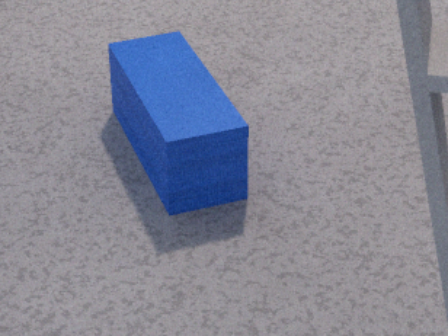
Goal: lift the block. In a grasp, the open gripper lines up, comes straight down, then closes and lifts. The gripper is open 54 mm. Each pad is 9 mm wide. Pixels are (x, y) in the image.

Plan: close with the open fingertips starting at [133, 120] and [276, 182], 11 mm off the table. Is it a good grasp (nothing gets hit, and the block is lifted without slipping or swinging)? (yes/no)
no
